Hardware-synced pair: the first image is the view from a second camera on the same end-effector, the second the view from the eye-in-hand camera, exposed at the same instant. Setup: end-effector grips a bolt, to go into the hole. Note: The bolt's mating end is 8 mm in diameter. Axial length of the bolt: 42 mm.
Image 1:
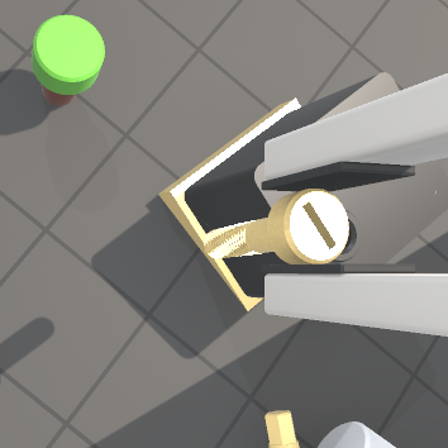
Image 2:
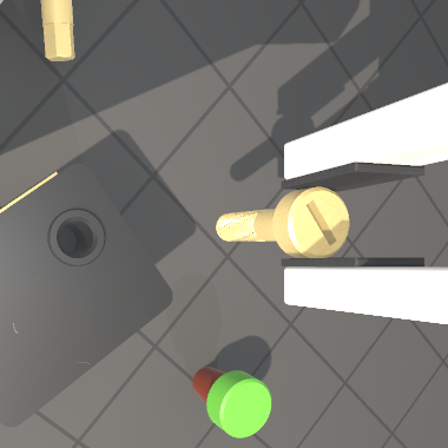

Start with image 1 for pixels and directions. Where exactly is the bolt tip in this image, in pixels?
(216, 244)

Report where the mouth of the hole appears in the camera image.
(340, 235)

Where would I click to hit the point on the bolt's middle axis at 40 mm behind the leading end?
(314, 226)

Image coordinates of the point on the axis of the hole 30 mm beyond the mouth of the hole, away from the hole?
(426, 228)

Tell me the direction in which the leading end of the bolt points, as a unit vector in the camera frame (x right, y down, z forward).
[-0.28, 0.05, 0.96]

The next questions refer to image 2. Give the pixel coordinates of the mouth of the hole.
(77, 237)

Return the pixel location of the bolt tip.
(228, 227)

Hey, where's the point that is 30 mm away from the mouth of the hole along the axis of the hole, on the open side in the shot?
(105, 230)

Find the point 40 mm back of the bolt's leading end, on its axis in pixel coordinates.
(316, 223)

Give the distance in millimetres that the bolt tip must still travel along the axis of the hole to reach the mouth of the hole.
3.8 mm

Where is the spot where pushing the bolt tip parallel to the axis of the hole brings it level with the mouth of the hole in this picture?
(222, 227)

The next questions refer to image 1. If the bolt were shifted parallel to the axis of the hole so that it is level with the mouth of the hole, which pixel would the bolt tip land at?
(209, 244)

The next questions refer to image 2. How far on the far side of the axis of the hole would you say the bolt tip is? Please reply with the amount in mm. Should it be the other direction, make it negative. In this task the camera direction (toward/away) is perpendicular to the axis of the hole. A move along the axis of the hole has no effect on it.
42.6

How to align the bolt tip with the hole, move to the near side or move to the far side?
Near side

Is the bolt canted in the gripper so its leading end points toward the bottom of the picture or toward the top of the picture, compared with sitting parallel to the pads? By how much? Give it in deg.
Up, 3°

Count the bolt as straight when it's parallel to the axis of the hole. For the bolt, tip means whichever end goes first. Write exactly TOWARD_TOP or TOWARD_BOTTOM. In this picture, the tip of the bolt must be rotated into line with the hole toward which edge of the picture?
TOWARD_BOTTOM

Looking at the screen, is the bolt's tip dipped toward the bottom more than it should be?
No
